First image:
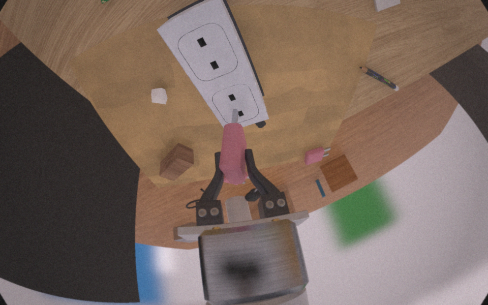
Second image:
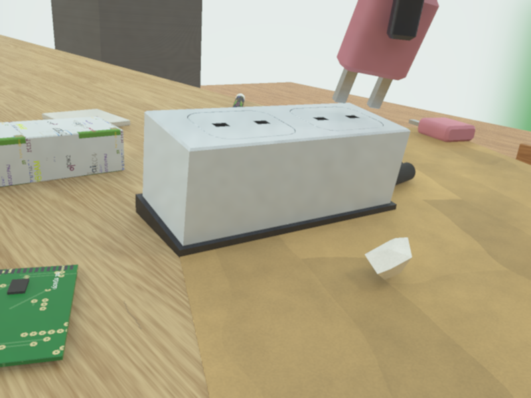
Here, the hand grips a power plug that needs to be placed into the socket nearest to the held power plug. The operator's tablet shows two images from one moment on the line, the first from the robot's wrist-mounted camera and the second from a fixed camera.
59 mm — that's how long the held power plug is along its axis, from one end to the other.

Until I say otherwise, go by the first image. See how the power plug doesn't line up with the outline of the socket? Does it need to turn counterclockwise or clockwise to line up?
counterclockwise
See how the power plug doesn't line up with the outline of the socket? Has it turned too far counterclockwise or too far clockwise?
clockwise
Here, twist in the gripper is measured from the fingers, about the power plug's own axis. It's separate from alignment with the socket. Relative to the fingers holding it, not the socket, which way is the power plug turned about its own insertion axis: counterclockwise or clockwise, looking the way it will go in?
Counterclockwise
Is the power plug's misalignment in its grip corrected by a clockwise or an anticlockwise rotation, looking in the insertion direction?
Clockwise
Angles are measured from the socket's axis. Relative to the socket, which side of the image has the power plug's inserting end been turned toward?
Right
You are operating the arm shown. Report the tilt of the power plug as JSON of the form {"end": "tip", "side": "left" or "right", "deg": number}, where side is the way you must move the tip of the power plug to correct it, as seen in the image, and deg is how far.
{"end": "tip", "side": "left", "deg": 9}
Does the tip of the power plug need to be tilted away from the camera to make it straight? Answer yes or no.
yes
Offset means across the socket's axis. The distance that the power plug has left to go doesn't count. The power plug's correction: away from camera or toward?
Toward the camera.
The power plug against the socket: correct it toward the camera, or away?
toward the camera
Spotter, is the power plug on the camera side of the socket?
No
